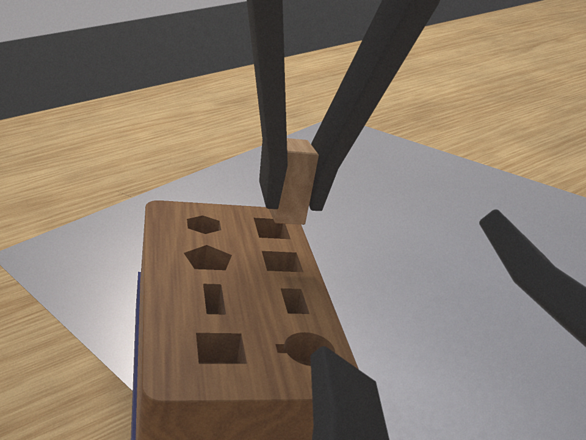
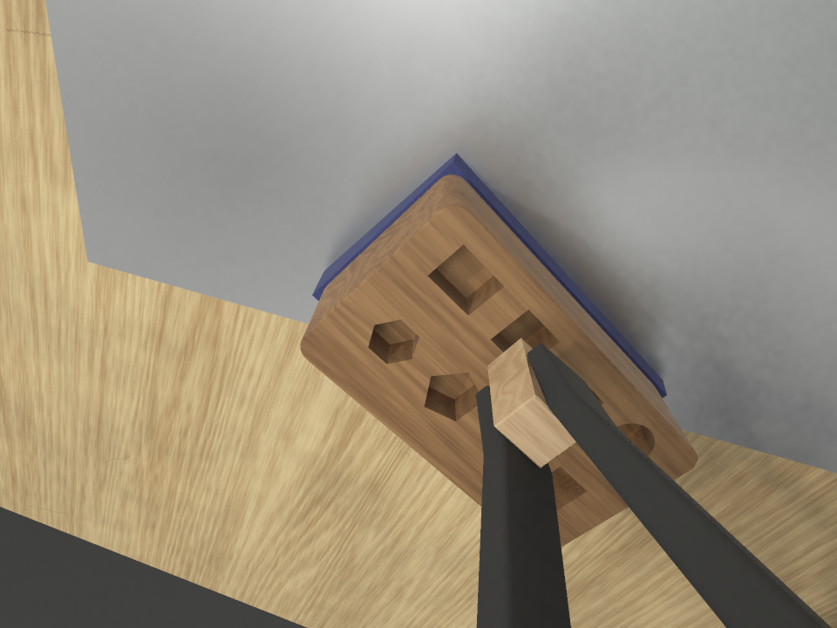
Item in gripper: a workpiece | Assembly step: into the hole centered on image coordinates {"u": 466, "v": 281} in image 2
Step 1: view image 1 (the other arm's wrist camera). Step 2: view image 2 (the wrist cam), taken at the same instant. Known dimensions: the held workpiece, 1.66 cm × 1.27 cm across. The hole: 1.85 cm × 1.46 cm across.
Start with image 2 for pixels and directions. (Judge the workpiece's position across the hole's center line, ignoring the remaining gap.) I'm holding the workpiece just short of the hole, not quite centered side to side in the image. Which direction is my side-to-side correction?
Leftward.
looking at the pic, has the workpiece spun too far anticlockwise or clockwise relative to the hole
anticlockwise
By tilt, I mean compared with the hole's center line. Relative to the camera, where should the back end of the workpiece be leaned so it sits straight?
Away from the camera
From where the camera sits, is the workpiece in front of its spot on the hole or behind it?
behind
